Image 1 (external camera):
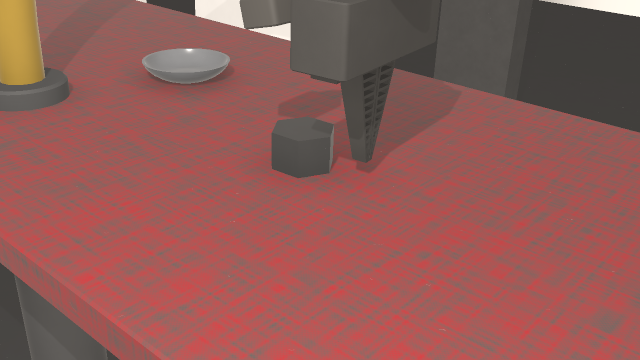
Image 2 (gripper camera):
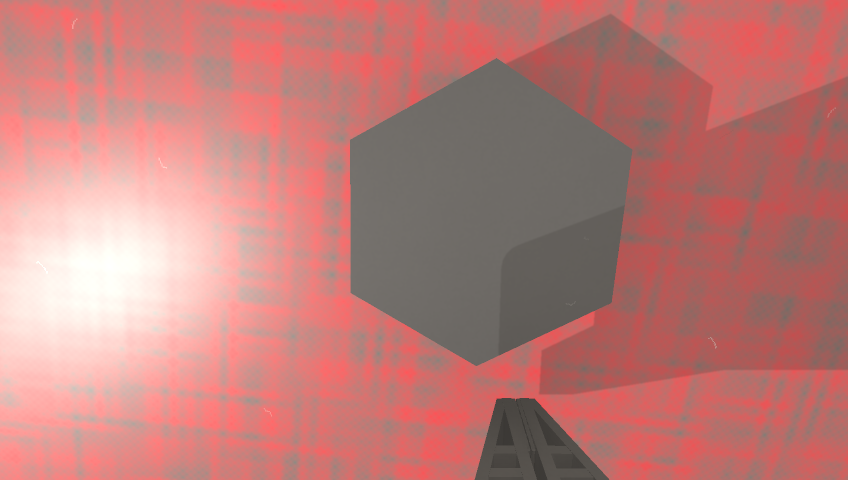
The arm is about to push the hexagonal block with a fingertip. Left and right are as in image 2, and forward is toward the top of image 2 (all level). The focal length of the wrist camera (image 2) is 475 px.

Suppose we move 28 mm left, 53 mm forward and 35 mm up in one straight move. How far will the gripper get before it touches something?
About 24 mm

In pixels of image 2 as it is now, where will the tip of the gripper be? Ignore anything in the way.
(376, 249)
